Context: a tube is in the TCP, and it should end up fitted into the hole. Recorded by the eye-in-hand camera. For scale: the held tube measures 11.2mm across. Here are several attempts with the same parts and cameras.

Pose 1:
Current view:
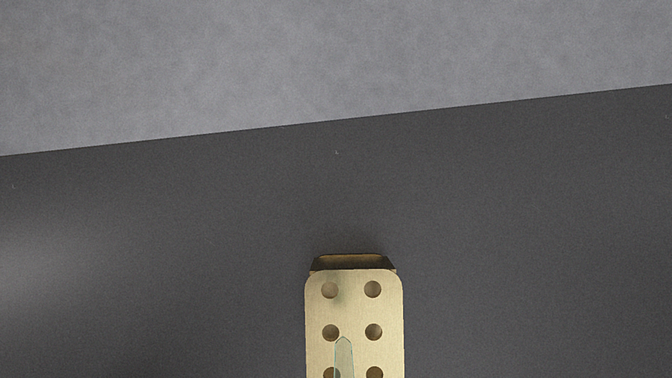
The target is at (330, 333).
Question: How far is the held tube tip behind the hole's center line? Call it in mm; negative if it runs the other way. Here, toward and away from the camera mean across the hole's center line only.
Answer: -9.6

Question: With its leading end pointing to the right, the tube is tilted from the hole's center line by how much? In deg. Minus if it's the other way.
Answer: 0.0

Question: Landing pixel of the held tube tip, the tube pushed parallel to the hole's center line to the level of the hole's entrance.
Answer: (342, 320)

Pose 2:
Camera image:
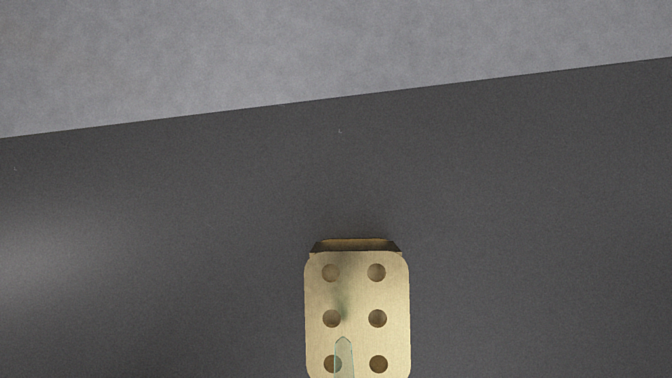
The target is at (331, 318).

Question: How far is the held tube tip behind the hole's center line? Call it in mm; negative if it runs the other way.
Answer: 6.9

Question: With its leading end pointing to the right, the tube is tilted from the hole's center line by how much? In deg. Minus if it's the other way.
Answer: -2.1

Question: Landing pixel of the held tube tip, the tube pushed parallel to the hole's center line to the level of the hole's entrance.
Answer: (343, 329)
